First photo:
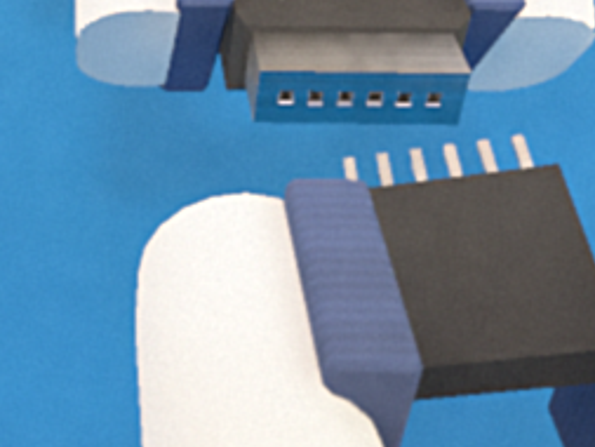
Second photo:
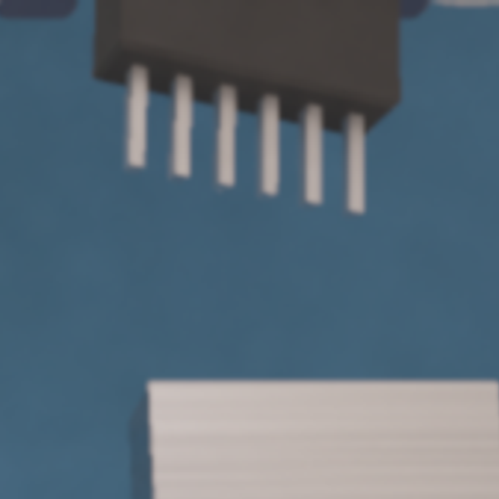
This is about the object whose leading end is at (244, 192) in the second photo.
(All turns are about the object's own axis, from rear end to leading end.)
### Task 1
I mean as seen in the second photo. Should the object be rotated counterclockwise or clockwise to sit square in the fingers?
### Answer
counterclockwise

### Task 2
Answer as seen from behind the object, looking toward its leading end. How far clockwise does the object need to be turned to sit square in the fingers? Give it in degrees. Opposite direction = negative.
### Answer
13
